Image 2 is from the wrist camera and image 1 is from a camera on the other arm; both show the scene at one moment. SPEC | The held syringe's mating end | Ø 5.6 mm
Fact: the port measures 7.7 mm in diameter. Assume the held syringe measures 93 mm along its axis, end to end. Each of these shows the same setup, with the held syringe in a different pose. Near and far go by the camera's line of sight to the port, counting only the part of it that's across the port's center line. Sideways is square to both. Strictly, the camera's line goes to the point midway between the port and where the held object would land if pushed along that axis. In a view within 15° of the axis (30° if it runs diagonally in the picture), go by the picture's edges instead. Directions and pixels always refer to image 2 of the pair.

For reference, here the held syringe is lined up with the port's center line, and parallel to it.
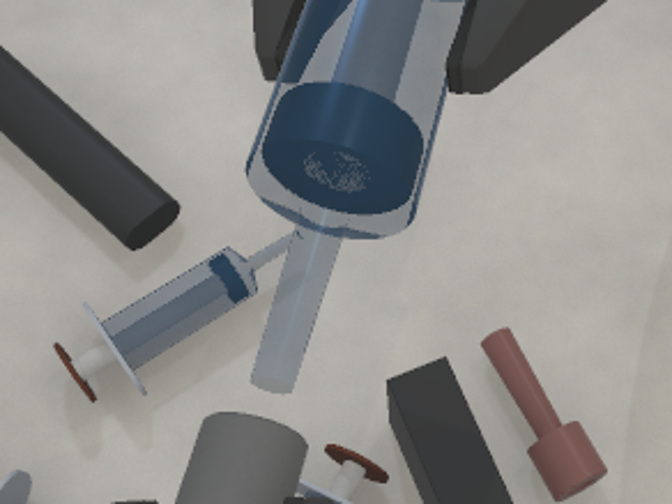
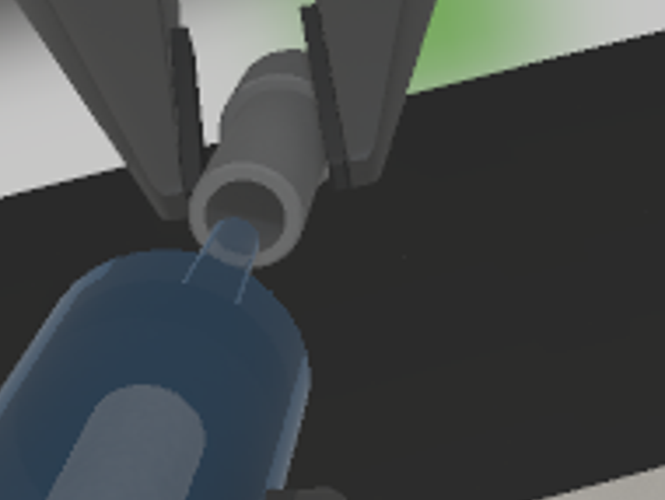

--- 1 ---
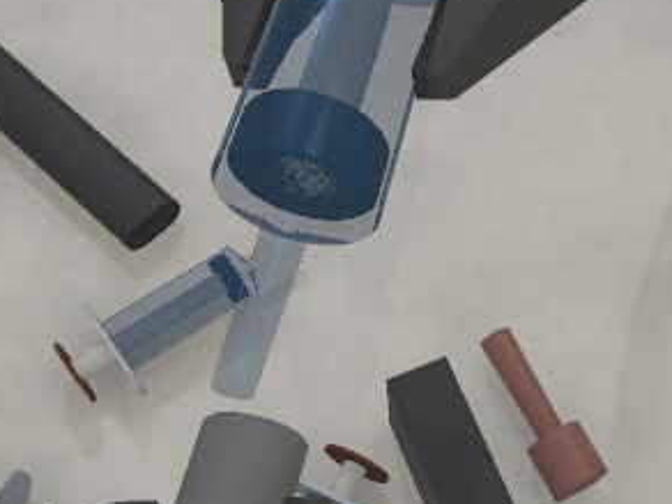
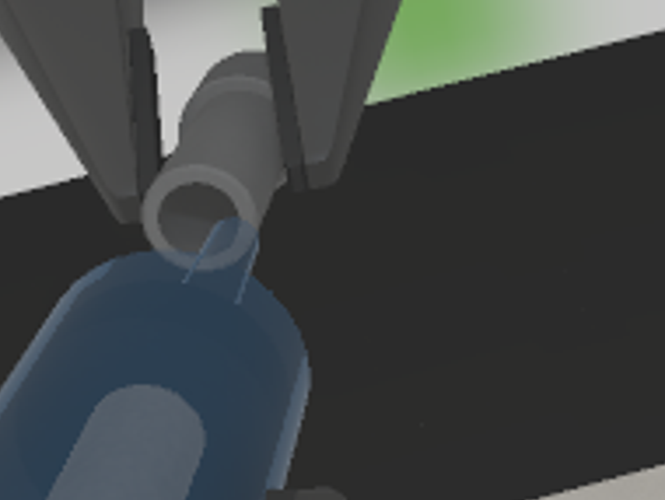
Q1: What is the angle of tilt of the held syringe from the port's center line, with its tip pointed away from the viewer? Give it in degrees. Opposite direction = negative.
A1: 0.0
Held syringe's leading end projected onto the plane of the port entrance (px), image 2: [243, 222]
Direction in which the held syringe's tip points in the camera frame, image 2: [-0.01, -0.31, 0.95]
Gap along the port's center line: 4.1 mm

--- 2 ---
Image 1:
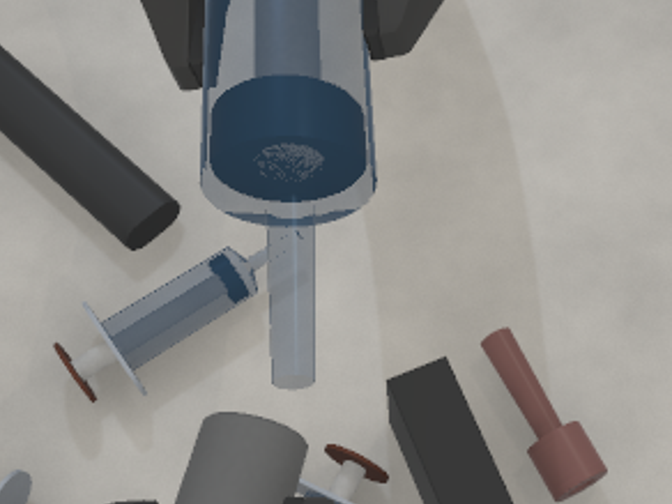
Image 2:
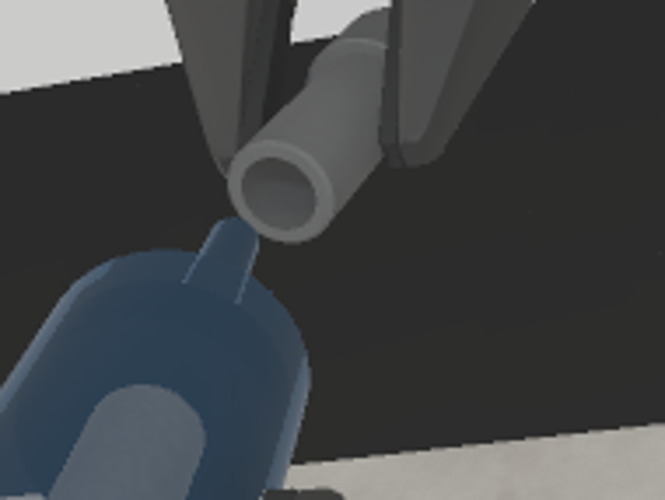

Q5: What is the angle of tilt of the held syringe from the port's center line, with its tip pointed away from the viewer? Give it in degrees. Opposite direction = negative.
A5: 14.5
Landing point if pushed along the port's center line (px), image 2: [264, 207]
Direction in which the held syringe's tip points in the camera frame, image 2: [-0.01, -0.31, 0.95]
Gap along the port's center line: 6.4 mm
